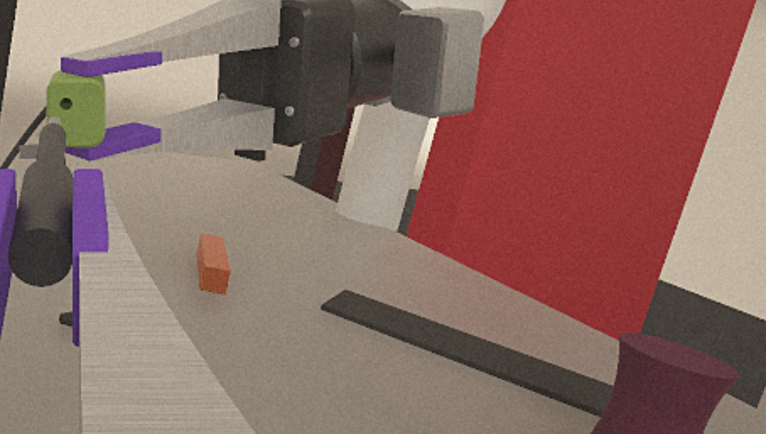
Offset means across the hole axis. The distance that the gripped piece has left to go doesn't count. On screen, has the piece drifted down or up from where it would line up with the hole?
Up
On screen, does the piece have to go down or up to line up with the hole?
Down
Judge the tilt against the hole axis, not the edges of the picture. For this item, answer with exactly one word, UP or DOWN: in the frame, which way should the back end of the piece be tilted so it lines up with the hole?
UP
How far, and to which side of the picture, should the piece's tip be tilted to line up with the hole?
2° to the right
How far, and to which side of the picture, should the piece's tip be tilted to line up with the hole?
2° to the right
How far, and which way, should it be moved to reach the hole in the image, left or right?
1.4 mm right
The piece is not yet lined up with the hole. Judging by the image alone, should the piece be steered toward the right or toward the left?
Toward the right
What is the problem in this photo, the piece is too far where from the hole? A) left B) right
A
